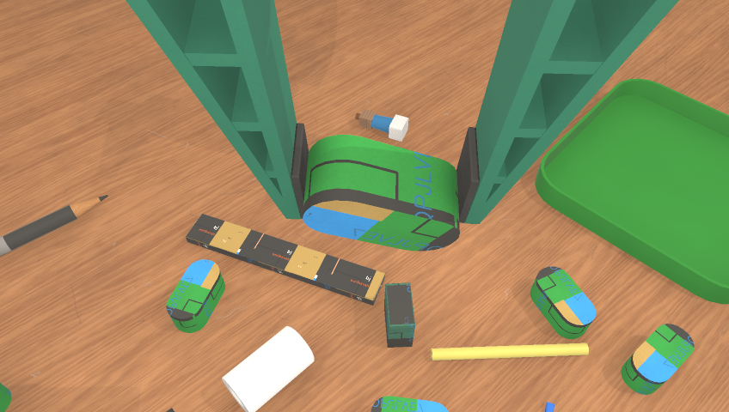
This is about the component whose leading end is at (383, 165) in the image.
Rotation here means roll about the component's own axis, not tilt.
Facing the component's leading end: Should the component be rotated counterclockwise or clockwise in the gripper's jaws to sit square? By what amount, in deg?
25 deg clockwise

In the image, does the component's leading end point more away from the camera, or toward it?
away
